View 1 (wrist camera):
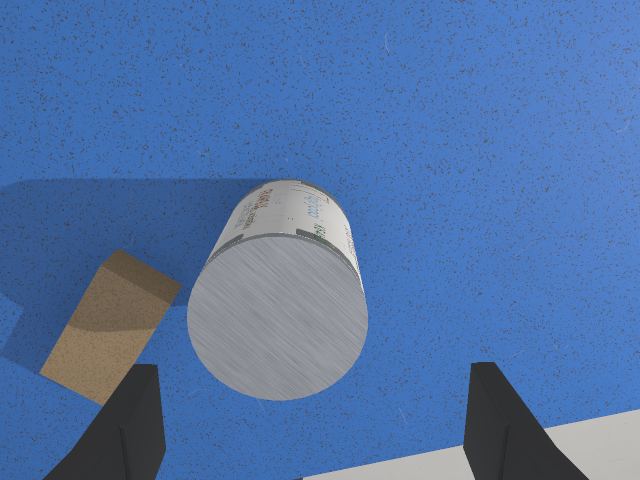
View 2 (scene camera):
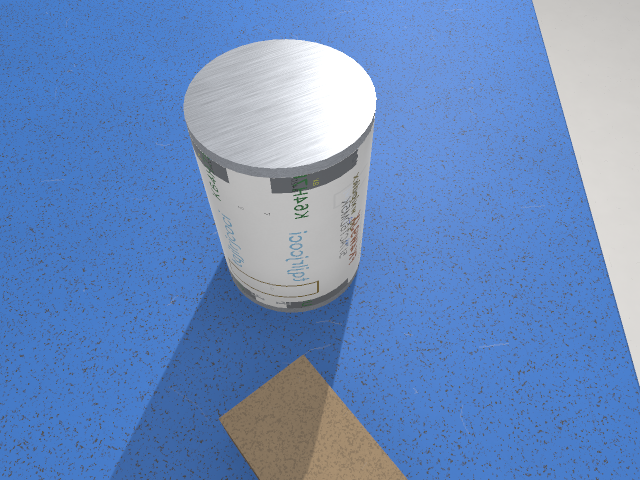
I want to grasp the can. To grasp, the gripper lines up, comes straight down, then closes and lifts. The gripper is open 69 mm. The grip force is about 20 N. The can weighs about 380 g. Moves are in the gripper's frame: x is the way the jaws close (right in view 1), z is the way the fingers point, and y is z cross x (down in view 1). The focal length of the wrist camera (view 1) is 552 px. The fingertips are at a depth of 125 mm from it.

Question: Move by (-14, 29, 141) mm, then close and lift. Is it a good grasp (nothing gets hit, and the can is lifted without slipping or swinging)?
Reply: No
